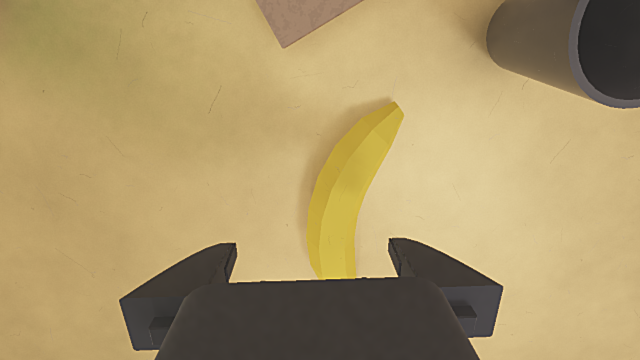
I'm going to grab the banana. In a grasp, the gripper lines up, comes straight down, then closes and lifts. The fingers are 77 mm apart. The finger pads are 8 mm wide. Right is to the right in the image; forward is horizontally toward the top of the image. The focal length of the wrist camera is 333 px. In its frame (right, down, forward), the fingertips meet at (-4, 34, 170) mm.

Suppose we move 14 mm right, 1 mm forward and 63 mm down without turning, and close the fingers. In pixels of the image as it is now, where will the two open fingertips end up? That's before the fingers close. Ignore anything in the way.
(275, 196) and (387, 193)

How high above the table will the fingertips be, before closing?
6 mm

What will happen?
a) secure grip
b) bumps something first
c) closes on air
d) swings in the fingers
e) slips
a
